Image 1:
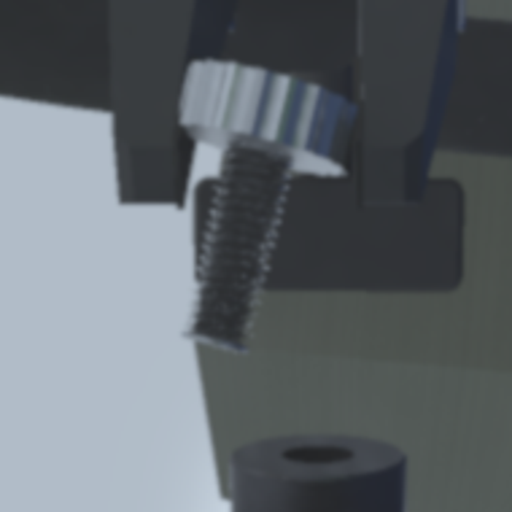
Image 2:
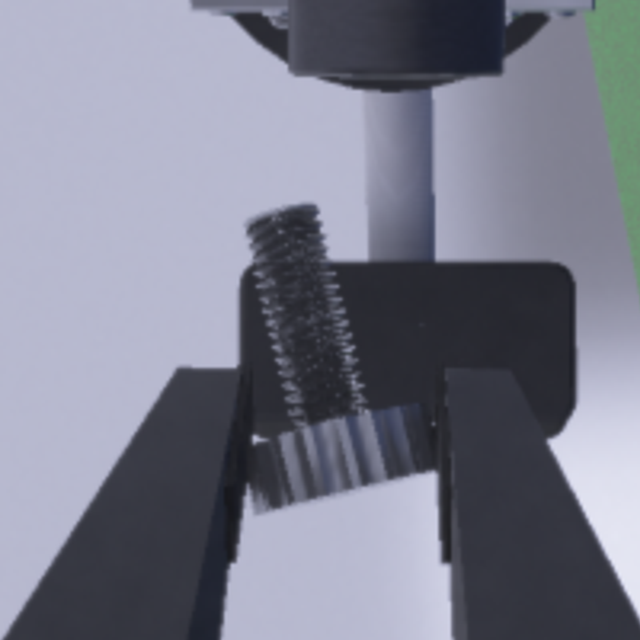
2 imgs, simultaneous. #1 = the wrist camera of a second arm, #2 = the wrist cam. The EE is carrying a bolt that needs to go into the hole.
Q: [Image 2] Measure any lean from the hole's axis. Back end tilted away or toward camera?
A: toward
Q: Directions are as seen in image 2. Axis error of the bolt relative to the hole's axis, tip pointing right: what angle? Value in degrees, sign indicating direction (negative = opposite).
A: -14
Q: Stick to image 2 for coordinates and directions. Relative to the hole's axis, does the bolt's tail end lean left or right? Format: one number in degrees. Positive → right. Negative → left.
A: +14
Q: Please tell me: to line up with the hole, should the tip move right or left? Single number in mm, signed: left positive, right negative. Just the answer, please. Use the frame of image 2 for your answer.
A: -11.3
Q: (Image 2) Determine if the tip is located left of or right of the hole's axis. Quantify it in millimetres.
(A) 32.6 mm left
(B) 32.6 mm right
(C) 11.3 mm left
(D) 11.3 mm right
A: C
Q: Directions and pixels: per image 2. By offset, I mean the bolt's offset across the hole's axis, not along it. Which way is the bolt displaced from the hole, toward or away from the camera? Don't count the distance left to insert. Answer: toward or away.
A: away
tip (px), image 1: (214, 345)
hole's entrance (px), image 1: (318, 454)
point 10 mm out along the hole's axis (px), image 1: (317, 368)
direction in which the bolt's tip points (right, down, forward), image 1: [-0.25, 0.96, 0.11]
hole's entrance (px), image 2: (396, 76)
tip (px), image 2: (280, 214)
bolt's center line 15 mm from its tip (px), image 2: (316, 360)
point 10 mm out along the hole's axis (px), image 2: (395, 181)
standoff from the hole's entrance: 13.4 mm
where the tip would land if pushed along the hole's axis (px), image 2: (280, 76)
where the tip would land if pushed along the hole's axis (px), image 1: (217, 463)
